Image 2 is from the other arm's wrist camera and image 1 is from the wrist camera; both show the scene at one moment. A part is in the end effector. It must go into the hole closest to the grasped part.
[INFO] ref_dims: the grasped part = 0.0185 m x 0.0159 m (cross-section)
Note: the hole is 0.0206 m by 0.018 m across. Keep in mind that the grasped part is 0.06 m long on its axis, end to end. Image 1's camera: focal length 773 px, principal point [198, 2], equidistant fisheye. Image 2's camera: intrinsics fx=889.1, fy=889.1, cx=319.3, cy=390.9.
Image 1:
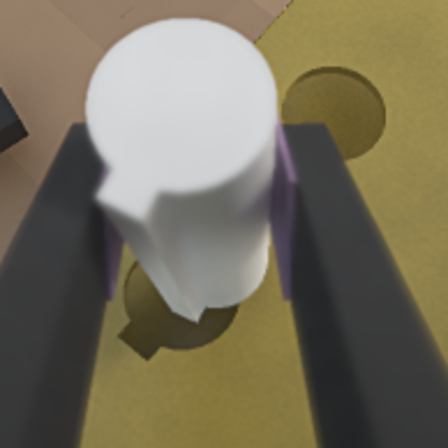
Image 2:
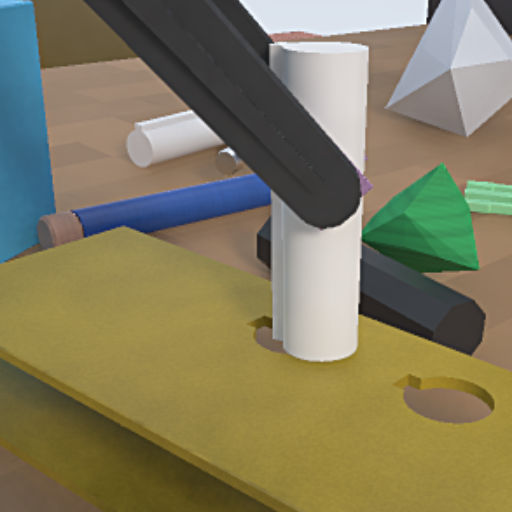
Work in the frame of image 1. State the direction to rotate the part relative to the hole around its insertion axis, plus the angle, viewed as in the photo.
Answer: clockwise, 12°
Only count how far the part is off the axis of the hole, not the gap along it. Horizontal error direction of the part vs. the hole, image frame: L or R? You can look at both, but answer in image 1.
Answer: R
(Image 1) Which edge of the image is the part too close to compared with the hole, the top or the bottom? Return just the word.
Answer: top
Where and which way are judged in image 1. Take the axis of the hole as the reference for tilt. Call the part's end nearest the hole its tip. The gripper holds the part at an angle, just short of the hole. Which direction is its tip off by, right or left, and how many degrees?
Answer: Right, 2 degrees
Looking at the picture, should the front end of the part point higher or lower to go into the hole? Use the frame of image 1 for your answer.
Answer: lower
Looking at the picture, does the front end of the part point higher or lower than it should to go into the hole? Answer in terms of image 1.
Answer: higher
